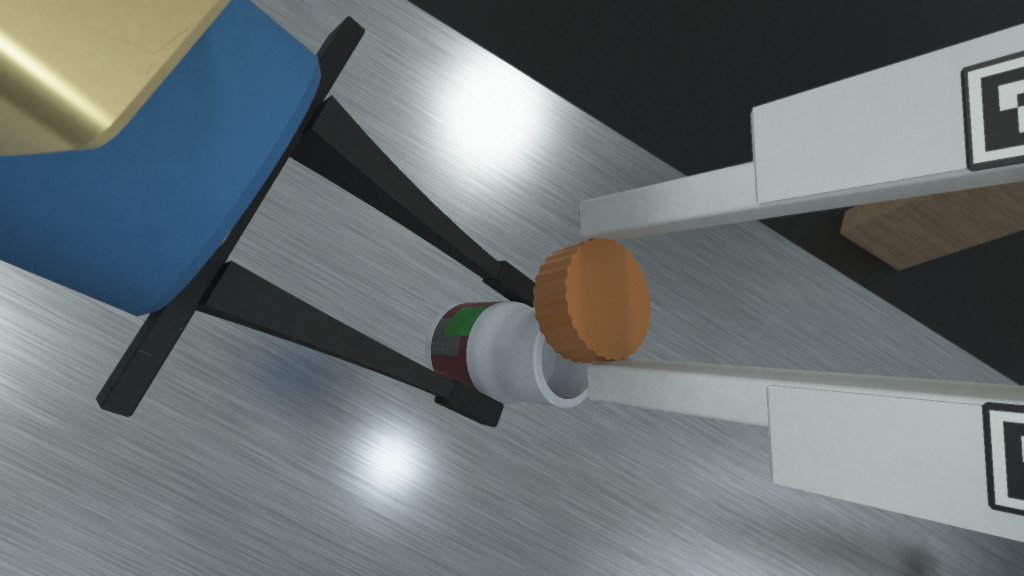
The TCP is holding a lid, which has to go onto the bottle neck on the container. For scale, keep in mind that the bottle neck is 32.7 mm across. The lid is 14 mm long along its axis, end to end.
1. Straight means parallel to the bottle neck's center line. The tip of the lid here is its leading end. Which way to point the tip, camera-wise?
Toward the camera.
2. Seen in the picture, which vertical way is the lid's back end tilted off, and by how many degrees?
Up, 7°
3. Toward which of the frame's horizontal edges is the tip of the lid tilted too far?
Toward the bottom edge
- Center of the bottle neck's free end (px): (570, 357)
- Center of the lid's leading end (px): (577, 304)
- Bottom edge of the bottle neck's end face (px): (569, 406)
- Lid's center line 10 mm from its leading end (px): (600, 299)
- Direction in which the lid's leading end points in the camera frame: [-0.60, 0.16, 0.78]
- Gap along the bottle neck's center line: 3.6 mm
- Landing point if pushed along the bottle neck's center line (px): (569, 304)
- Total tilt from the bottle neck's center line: 8 degrees
